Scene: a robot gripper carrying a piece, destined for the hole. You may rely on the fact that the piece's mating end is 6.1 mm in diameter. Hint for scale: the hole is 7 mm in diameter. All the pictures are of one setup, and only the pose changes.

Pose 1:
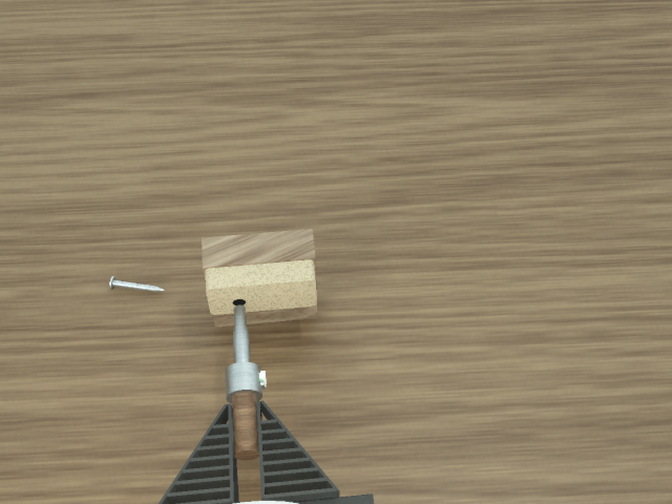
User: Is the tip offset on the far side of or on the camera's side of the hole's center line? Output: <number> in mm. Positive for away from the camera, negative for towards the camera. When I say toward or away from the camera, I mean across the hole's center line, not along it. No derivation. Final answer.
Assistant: 0
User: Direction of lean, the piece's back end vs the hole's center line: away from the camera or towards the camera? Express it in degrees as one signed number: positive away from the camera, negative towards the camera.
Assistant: 0
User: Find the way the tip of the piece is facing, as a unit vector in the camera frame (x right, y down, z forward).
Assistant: [-0.10, -0.82, 0.56]

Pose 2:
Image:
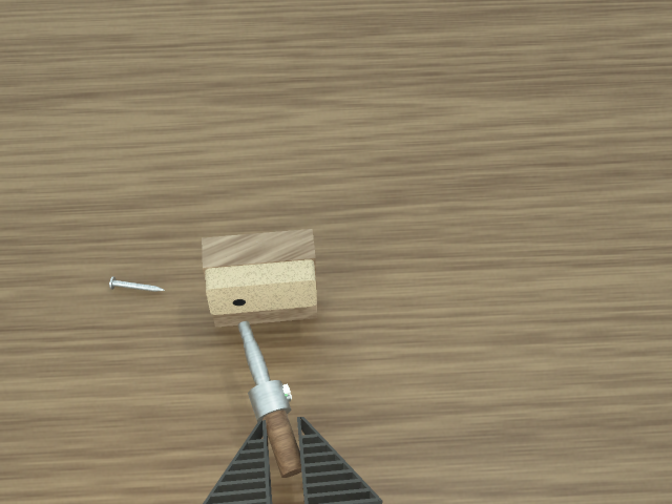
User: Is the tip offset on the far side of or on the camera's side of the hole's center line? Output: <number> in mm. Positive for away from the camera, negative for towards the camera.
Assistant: 0
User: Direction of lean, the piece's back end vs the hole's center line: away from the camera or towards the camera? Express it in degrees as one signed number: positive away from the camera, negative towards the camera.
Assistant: 8
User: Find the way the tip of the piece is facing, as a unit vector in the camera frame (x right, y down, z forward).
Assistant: [-0.34, -0.86, 0.39]

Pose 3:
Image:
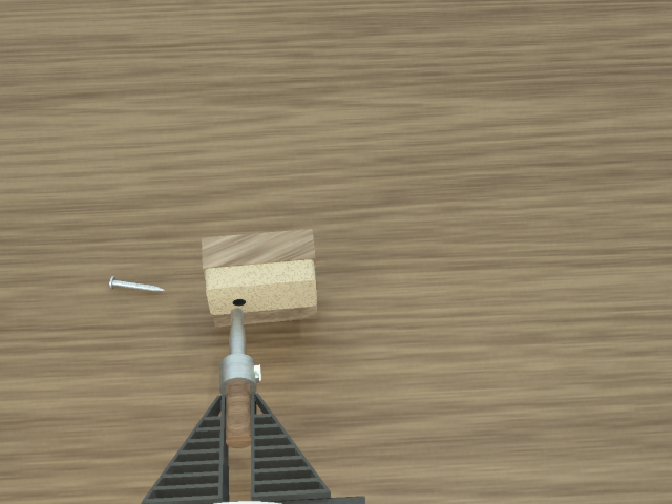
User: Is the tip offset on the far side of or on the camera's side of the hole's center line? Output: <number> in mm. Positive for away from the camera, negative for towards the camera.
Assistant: 0
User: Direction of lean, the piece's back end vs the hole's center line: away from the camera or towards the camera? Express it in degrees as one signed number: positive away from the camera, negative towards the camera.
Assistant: -13
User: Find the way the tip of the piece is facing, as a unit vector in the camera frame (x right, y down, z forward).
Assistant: [-0.09, -0.68, 0.73]

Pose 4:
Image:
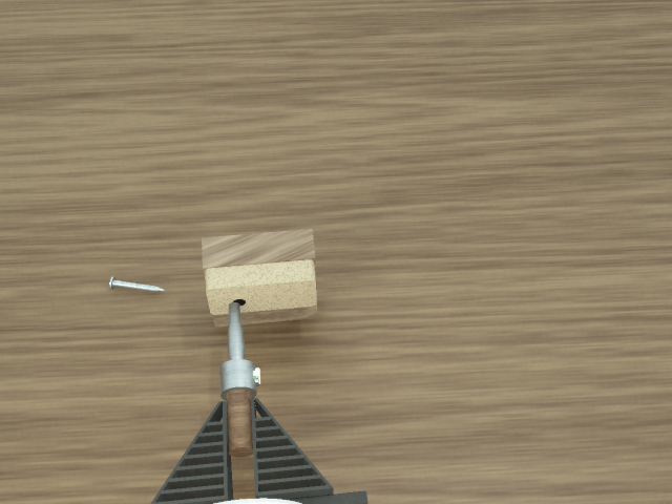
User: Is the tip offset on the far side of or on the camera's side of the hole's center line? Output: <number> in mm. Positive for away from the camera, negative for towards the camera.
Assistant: 0
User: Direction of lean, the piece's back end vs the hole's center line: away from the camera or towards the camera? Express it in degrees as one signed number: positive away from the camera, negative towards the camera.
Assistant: 0
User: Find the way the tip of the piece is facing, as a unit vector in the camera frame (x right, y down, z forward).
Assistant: [-0.10, -0.83, 0.55]
